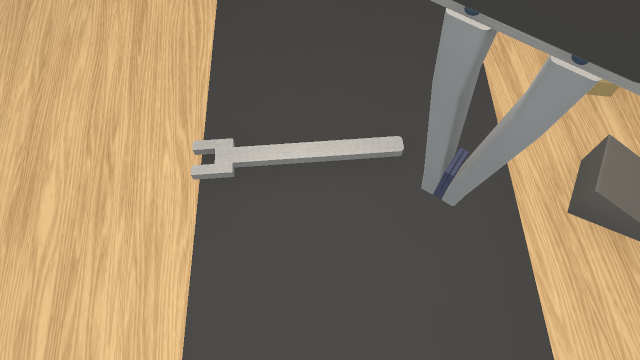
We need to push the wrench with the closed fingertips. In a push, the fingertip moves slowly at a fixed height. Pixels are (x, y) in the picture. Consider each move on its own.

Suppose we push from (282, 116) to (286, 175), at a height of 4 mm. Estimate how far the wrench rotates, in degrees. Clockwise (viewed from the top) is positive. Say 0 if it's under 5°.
-18

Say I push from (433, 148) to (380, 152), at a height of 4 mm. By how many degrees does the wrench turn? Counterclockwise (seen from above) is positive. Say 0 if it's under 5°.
0

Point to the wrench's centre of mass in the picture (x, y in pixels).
(288, 153)
